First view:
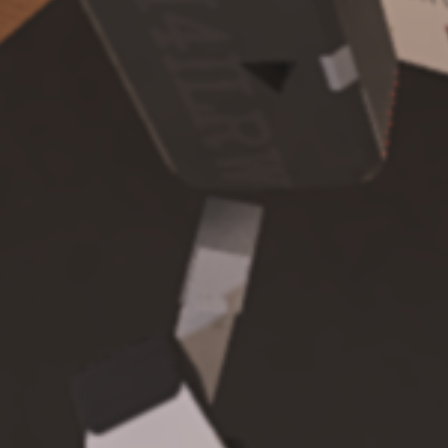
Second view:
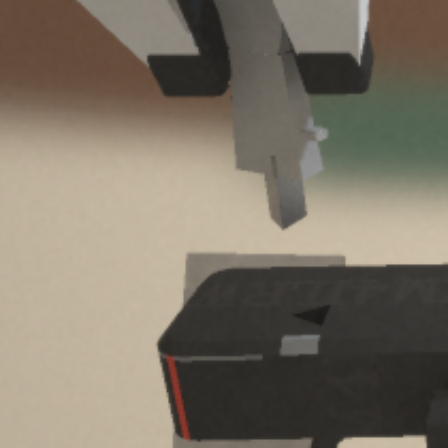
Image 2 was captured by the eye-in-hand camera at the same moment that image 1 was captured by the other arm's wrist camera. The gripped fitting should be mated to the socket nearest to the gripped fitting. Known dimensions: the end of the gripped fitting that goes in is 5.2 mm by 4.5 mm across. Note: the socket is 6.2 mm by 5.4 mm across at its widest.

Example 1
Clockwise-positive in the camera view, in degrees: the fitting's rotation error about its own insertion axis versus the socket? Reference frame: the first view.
24.4°
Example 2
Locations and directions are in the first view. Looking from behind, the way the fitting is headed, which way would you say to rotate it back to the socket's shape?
Counterclockwise.
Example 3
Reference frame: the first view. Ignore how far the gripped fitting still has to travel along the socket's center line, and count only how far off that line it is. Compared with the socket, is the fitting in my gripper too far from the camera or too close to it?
It's too far from the camera.
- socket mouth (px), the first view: (271, 72)
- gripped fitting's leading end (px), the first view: (233, 209)
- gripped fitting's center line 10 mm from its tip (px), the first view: (210, 303)
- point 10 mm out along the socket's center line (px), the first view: (252, 152)
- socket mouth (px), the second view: (314, 314)
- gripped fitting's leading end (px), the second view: (287, 221)
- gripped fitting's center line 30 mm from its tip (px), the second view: (258, 17)
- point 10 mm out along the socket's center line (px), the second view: (306, 255)
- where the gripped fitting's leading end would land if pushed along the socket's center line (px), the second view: (299, 309)
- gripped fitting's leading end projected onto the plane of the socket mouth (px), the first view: (262, 90)
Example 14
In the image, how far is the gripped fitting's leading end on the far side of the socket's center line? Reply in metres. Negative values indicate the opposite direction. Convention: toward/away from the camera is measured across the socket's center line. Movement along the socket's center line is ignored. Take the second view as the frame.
0.003
